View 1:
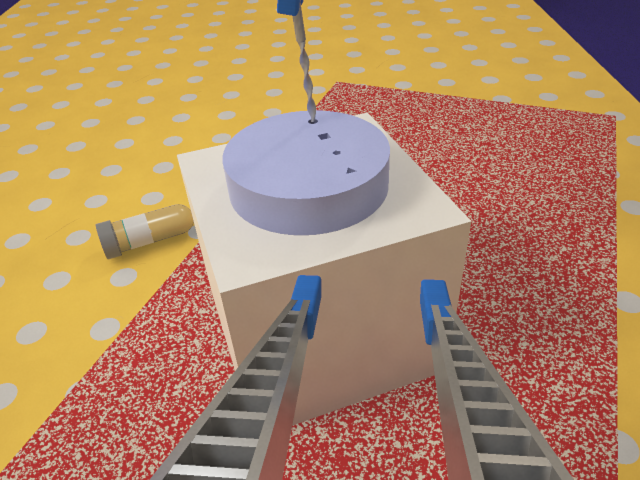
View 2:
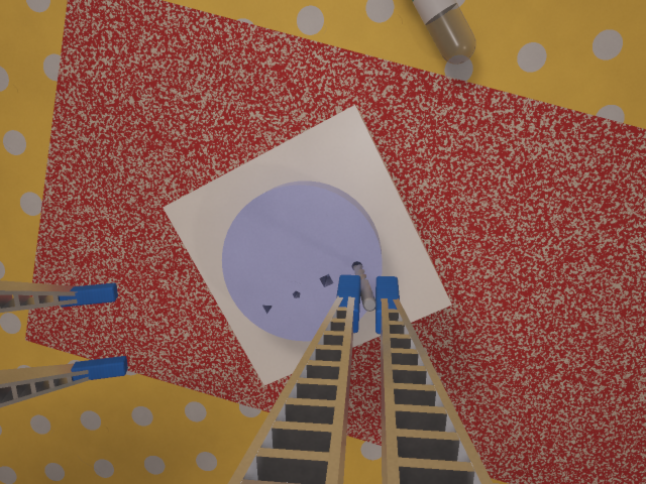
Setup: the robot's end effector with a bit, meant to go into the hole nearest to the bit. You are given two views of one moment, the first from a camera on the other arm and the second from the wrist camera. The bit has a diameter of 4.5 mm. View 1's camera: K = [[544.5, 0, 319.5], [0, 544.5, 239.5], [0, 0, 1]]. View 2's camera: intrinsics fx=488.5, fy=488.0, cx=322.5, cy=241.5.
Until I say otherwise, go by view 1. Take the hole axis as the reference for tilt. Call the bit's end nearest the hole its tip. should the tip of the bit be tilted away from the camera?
yes

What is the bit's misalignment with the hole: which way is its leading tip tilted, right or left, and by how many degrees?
Right, 5 degrees

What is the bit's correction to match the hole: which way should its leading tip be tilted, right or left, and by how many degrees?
Left, 5 degrees
